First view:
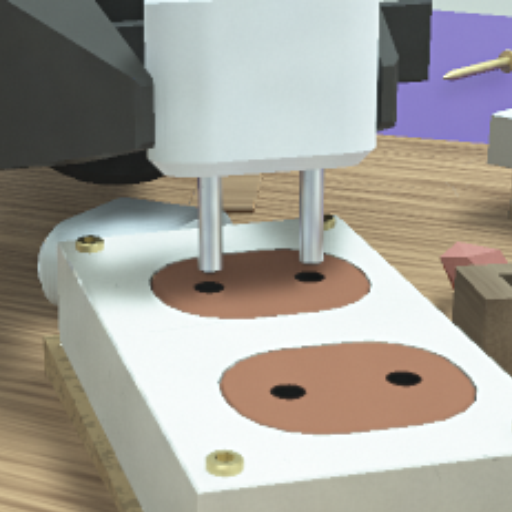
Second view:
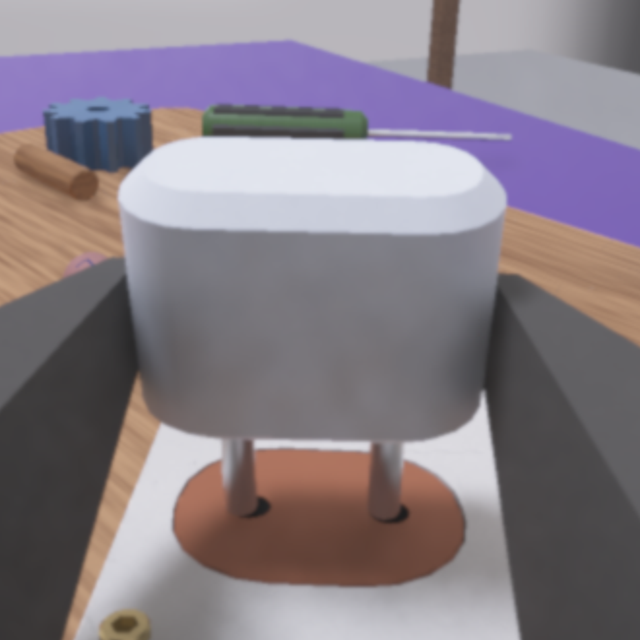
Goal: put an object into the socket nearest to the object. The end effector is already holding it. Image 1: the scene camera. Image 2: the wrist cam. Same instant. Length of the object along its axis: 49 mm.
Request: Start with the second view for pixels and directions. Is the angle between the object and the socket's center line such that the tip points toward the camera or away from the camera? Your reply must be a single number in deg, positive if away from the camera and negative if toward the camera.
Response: +10.8
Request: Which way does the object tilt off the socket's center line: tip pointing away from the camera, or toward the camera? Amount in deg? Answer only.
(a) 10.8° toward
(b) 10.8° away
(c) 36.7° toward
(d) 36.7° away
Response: b
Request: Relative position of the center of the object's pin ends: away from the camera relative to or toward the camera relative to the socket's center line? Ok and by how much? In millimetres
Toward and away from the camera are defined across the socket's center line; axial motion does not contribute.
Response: Toward, 2.5 mm
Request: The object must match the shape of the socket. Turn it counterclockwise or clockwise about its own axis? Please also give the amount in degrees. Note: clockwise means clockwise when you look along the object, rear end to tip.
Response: 0.0°
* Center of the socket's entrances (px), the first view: (259, 282)
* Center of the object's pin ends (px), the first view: (261, 267)
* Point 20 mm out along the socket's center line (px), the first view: (264, 174)
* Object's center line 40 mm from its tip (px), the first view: (261, 38)
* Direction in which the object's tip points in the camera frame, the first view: [0.05, 0.94, 0.34]
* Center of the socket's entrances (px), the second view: (319, 508)
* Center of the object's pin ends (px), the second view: (312, 508)
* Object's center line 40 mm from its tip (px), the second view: (313, 244)
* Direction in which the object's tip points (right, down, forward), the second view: [-0.02, 0.86, 0.51]
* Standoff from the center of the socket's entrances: 1.8 mm
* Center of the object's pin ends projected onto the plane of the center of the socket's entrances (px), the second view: (311, 519)
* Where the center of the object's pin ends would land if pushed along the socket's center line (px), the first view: (260, 276)
